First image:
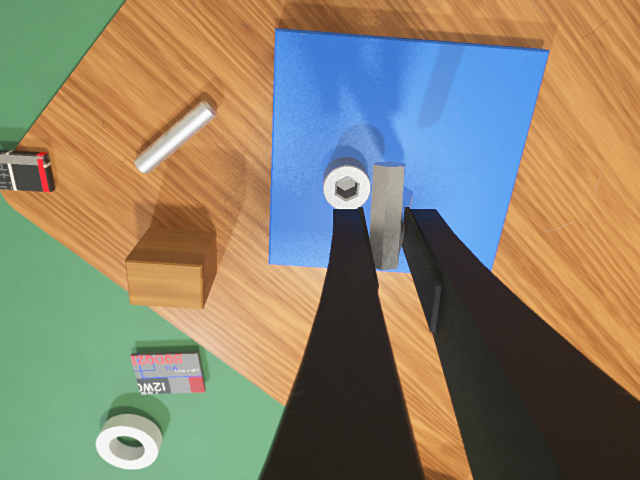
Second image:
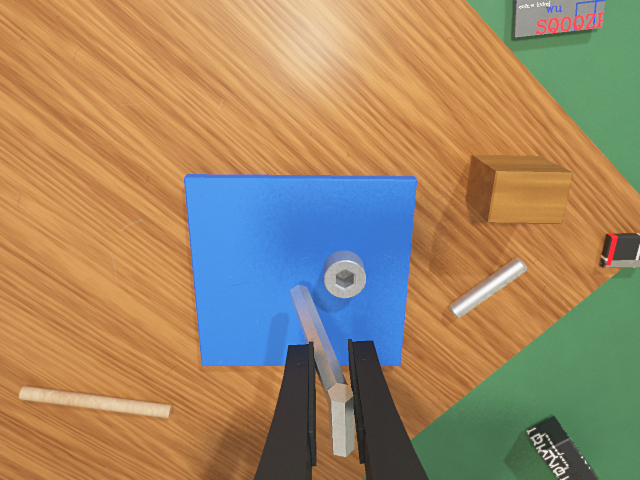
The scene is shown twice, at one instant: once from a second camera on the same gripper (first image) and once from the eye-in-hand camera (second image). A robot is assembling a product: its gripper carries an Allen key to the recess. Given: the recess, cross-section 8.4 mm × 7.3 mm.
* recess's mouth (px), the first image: (347, 188)
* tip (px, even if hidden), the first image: (402, 196)
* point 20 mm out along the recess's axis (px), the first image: (350, 210)
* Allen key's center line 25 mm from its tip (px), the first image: (396, 214)
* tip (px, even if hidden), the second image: (298, 291)
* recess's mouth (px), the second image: (345, 280)
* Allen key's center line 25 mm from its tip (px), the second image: (314, 332)
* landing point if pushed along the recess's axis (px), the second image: (299, 283)
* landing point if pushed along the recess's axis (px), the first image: (399, 188)

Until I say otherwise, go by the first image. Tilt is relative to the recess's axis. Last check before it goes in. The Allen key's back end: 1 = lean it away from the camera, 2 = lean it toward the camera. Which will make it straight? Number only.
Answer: 1

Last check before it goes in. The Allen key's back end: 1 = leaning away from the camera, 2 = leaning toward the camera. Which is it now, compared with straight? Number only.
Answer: 2

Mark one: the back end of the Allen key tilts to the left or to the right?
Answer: left

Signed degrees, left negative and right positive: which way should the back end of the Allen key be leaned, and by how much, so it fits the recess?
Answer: +10°

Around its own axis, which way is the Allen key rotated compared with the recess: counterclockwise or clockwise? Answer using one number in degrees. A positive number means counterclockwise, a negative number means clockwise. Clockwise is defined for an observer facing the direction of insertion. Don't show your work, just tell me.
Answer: 4
